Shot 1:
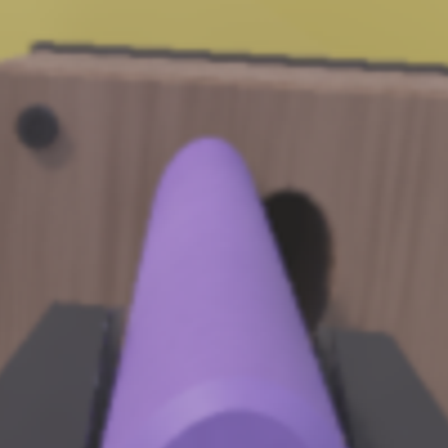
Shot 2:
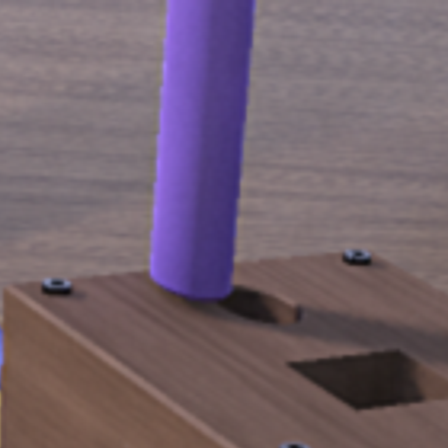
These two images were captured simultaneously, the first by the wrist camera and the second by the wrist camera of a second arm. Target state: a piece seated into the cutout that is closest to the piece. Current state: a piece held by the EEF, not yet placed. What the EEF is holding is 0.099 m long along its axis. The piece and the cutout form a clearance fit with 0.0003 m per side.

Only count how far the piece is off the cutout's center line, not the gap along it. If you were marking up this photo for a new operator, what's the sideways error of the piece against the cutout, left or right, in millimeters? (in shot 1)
Left, 8.0 mm

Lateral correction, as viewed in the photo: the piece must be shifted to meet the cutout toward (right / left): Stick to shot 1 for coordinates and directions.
Right

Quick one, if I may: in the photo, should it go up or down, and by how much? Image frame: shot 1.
Down, 5.4 mm

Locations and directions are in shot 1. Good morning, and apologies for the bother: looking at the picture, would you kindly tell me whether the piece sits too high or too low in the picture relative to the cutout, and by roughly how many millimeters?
Too high, by 5.4 mm
